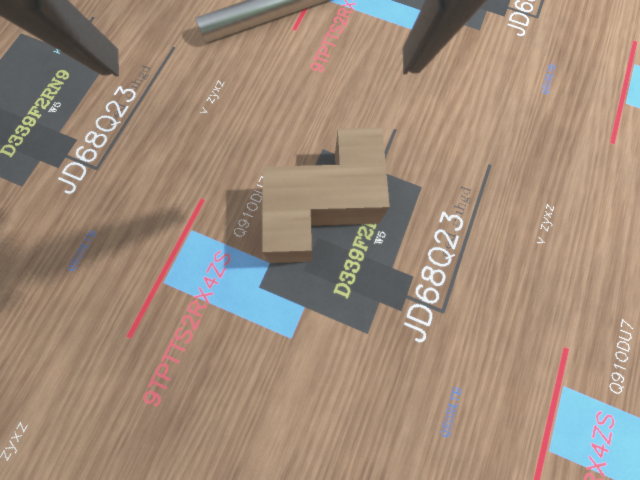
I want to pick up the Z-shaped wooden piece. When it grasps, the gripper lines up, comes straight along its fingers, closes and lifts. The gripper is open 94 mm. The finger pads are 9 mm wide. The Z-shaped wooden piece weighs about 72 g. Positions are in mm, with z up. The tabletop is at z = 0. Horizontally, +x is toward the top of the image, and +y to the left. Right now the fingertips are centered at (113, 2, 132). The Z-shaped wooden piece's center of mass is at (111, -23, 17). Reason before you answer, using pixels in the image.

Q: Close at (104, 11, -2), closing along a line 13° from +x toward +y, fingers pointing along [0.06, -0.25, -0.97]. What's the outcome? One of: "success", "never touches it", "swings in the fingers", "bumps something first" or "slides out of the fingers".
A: Open fingertips: (263, 155) and (290, 280)
Their height above the table: -2 mm
Way in: a finger hits the table at (283, 283).
Answer: bumps something first
